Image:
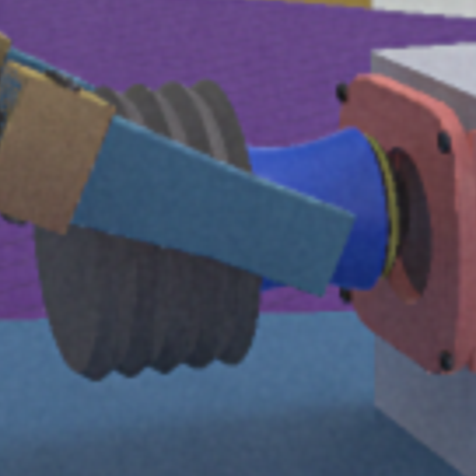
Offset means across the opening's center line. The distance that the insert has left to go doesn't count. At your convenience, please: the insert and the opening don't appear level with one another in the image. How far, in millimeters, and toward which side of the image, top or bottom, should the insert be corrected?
Toward the bottom, 4.3 mm
